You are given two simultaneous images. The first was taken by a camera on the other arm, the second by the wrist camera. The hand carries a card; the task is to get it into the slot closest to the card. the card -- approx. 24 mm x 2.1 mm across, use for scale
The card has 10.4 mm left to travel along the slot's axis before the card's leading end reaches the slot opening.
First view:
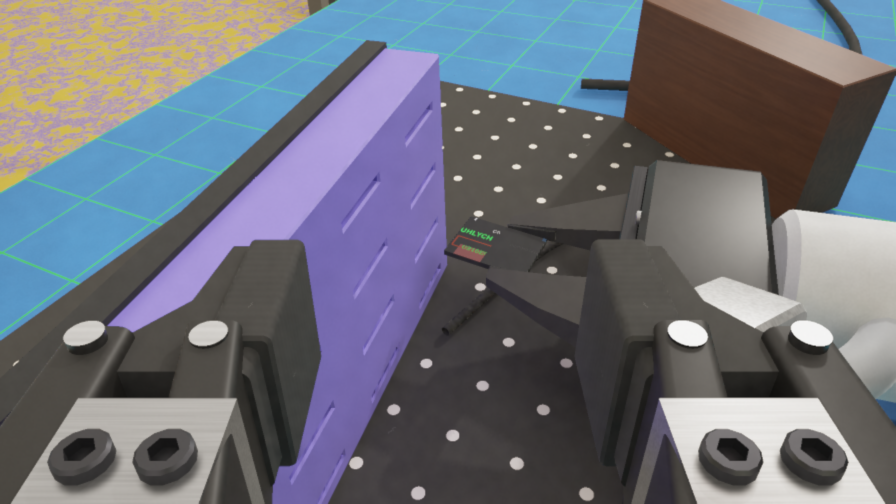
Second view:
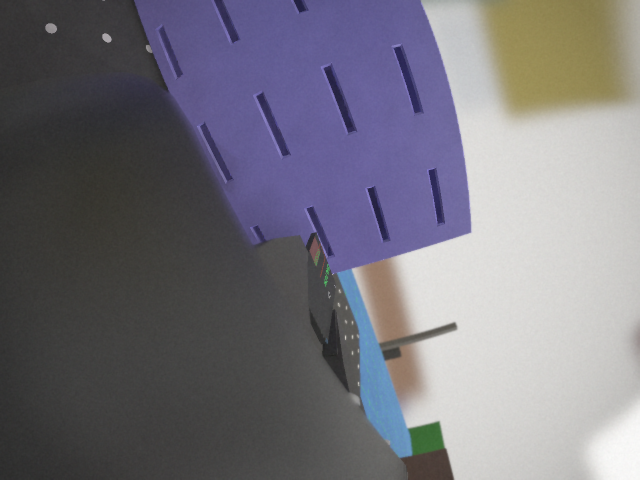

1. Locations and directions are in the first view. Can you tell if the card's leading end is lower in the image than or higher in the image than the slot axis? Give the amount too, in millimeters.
Higher, 3.6 mm

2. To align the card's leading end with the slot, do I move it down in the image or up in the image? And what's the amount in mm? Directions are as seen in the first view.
Down, 3.6 mm
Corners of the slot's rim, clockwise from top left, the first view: (437, 217), (437, 222), (416, 261), (415, 255)
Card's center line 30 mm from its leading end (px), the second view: (311, 312)
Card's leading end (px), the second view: (324, 260)
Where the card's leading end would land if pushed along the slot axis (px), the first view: (432, 230)
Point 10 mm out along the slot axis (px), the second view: (319, 247)

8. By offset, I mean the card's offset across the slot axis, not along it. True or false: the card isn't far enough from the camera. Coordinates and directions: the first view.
False

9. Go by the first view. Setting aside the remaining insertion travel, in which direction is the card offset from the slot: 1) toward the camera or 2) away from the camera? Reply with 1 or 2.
2

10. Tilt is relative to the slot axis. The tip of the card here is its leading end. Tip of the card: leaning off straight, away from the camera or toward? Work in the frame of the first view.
Away
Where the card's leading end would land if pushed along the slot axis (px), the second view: (325, 245)
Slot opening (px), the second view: (320, 233)
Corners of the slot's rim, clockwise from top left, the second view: (306, 209), (311, 207), (333, 256), (327, 257)
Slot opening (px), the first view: (427, 238)

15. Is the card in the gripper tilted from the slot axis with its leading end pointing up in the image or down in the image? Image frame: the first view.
Up

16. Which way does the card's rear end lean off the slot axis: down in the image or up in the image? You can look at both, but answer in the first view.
Down
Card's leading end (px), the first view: (457, 234)
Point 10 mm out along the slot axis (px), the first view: (451, 243)

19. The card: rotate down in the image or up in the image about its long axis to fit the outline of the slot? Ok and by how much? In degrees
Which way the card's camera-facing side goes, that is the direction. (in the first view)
Down, 1°
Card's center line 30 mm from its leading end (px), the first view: (530, 258)
